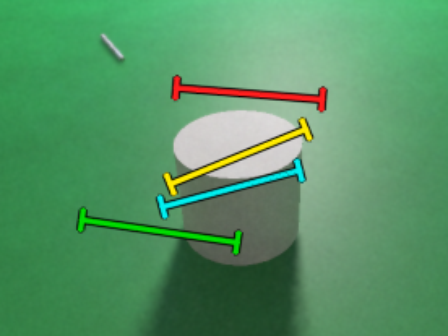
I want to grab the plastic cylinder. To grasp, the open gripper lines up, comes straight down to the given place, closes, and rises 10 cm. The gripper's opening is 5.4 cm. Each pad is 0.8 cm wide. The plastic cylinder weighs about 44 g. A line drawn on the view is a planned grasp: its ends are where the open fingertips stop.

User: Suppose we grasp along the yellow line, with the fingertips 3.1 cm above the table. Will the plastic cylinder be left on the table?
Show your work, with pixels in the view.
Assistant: Open fingertips: (170, 184) and (305, 129)
Way in: clear.
The fingers overlap it by 0.5 cm from their tips.
Width at the pads: 4.1 cm
Once gripped, the pads press on it head-on.
Weight: about 44 g
Center of mass: (239, 183), 0.2 cm horizontally from the middle of where it's gripped
The pads can hold that.
Answer: No
